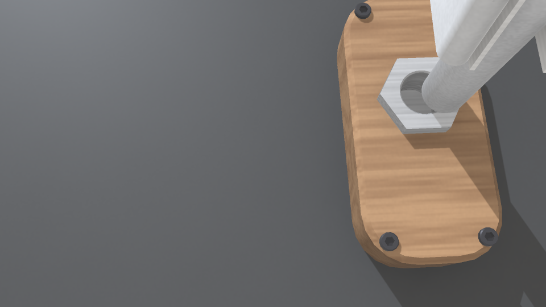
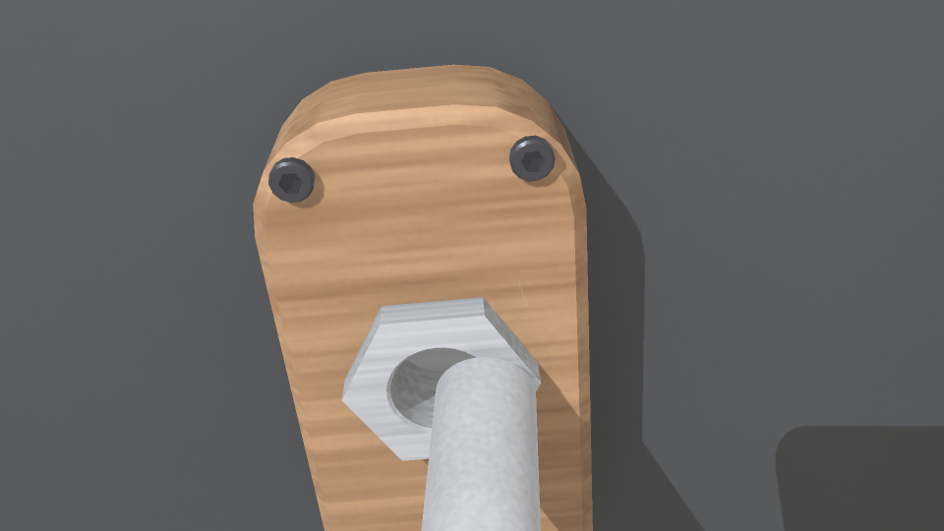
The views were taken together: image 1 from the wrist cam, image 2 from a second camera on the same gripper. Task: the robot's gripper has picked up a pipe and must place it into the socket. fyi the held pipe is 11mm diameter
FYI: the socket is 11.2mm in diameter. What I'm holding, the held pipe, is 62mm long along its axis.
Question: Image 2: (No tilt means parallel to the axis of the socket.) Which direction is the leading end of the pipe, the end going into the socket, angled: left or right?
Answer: right
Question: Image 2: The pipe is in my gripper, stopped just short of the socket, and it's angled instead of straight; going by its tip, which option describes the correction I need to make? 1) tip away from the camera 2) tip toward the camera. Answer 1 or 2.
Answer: 1
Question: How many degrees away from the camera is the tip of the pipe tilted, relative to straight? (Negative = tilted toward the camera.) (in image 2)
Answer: -4.2°
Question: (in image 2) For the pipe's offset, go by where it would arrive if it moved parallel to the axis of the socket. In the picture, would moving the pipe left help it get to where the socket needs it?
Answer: Yes
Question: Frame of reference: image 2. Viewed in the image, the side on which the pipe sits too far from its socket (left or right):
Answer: Right
